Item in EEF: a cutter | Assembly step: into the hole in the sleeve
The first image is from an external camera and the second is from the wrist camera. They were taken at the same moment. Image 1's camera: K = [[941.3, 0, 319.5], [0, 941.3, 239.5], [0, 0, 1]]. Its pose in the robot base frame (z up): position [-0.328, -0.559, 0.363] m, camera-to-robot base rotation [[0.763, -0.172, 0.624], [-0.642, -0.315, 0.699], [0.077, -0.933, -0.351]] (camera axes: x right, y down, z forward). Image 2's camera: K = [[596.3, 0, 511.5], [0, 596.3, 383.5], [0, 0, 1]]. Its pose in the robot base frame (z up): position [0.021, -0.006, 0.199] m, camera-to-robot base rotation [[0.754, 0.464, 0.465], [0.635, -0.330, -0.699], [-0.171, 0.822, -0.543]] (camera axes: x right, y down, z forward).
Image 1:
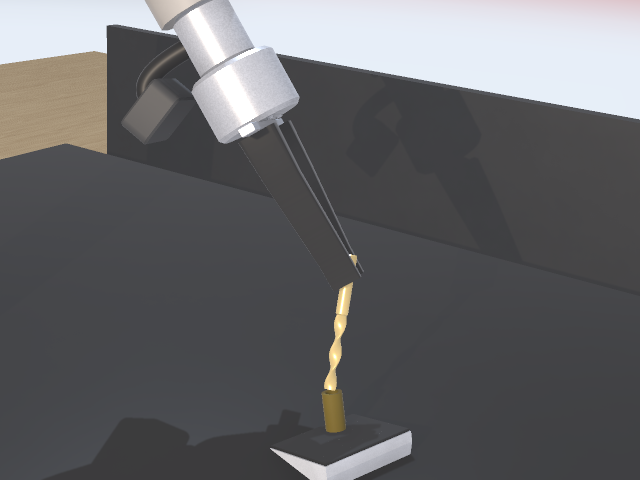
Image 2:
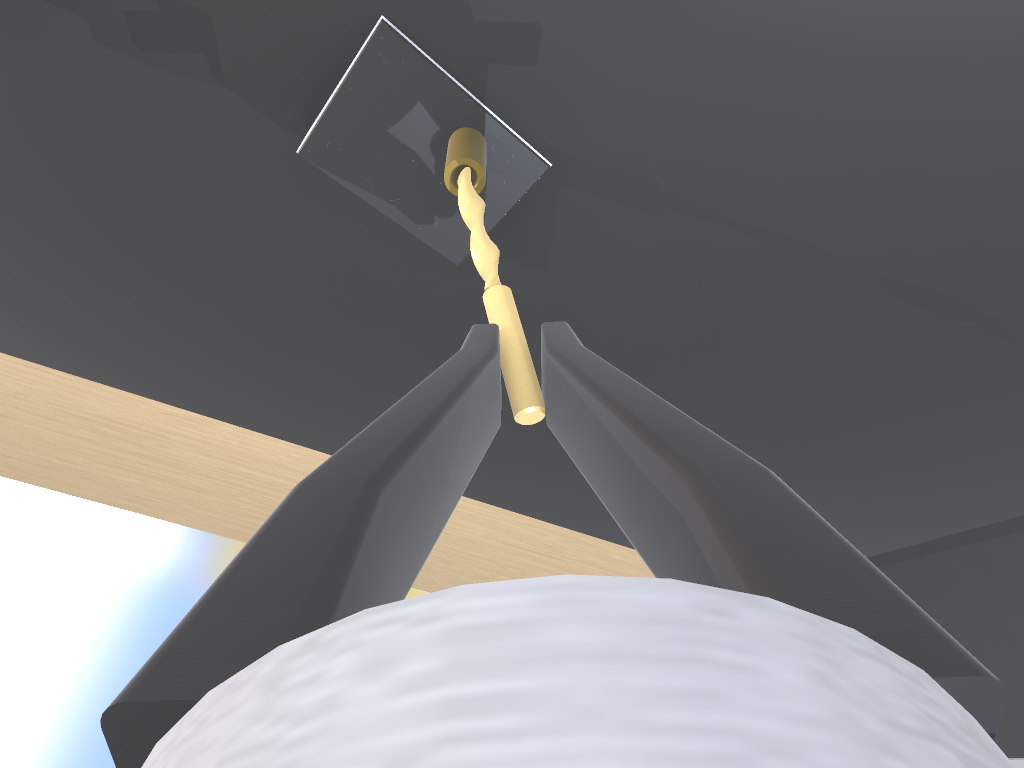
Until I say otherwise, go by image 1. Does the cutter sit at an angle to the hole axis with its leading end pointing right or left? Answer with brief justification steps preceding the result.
Leading end at [329, 389]
50 mm back along its center line: [341, 318]
If it were straight, that would be at [321, 320]
The difference has a component of 19.5 px right
At about 1.43 px/mm, that's 19.5 / 1.43 = 13.6 mm
Its back end leans asin(13.6 / 50) = 16° that way, so its leading end points left
Final answer: left

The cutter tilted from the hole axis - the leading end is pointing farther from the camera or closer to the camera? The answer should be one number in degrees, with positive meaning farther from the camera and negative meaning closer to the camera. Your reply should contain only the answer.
-9

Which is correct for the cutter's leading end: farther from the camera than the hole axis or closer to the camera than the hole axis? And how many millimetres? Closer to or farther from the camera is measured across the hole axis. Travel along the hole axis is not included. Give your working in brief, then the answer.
Image 1: leading end at [329, 389], hole at [331, 391]
Image 2: leading end at [464, 177], hole at [464, 178]
Let g be the gap along the axis, d the offset away from image 1's camera, and s the offset to the right in image 1
s ≈ -1.3 mm
In image 1 it looks 1.9 mm out along the axis: 0.96 g + 0.29 d = 1.9
In image 2 it looks -0.3 mm across the axis (right is positive): 0.95 d + 0.31 s = -0.3
Solving: g = 1.9 mm, d = 0.1 mm
Final answer: farther, 0.1 mm
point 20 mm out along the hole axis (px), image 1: [328, 364]
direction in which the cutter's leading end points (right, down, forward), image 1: [-0.16, 0.99, -0.03]
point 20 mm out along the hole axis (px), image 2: [462, 206]
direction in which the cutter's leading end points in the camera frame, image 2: [-0.22, -0.83, 0.52]
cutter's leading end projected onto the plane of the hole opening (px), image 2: [464, 174]
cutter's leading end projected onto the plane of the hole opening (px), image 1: [329, 392]

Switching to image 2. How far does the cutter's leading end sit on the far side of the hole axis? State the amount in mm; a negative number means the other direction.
-1.3

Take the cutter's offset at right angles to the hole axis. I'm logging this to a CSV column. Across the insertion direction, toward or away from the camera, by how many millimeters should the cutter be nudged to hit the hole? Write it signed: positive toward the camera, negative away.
-1.3
